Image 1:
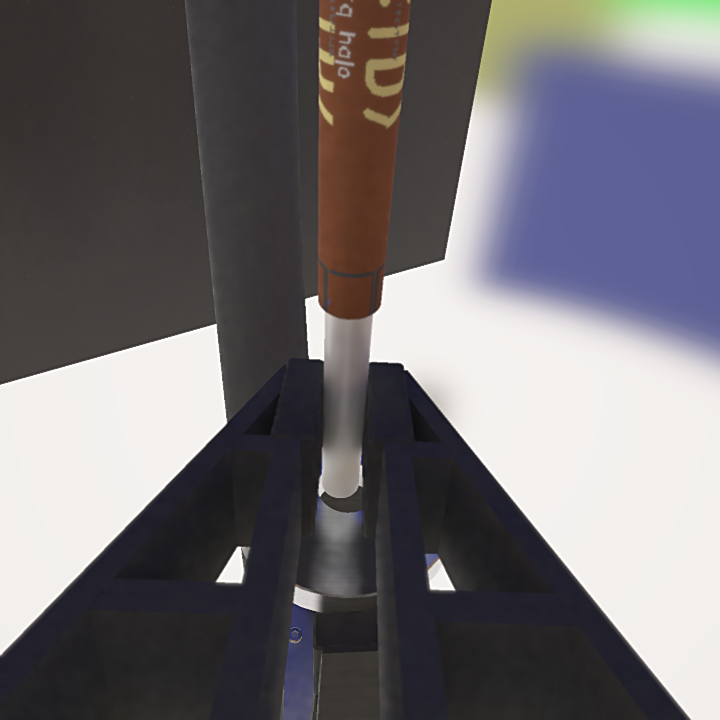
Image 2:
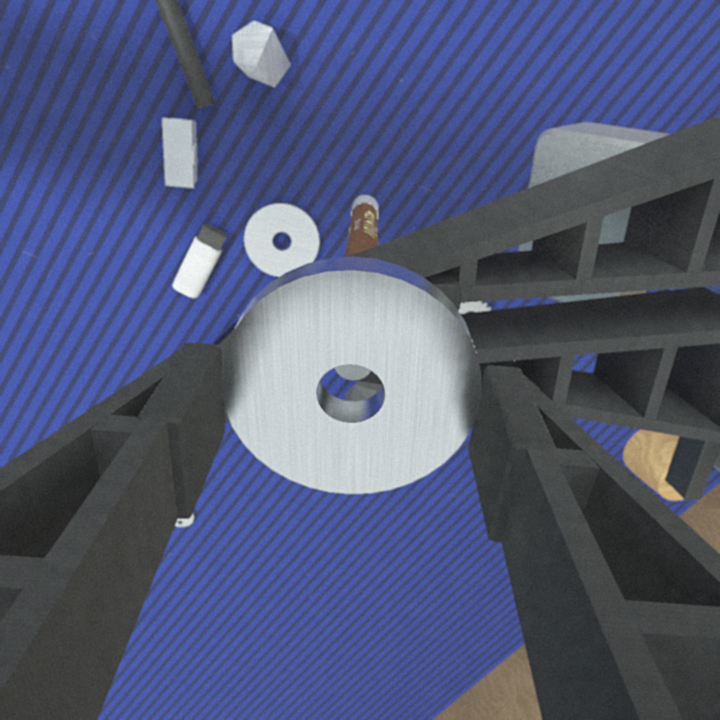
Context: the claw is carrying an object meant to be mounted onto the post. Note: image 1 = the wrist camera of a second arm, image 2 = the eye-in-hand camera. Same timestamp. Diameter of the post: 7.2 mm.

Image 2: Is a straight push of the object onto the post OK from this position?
Yes. It's lined up and straight, so guide it straight on.
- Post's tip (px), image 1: (340, 482)
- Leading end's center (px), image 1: (347, 486)
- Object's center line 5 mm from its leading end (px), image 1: (346, 501)
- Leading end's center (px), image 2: (352, 374)
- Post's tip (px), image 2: (353, 363)
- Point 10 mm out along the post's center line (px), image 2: (351, 392)
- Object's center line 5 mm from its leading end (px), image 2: (351, 388)
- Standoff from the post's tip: 1.4 mm
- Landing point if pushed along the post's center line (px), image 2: (352, 370)
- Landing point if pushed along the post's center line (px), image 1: (348, 482)
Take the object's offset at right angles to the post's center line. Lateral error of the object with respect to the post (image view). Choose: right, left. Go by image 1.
Right
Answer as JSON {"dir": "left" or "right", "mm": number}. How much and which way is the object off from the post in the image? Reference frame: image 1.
{"dir": "right", "mm": 1.5}
